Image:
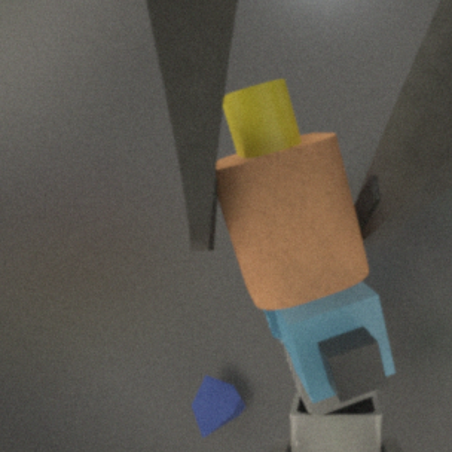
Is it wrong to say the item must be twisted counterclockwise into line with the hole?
Yes
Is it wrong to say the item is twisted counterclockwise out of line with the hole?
No
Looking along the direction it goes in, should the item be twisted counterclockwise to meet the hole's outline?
No.
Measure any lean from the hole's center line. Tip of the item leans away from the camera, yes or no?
Yes
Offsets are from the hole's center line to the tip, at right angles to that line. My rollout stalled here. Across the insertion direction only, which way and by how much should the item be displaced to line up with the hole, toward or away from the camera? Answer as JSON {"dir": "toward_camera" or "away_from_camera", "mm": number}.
{"dir": "away_from_camera", "mm": 2.5}
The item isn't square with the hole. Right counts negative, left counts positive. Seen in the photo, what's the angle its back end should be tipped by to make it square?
-13.6°
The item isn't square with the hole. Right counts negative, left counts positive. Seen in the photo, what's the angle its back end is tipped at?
13.6°
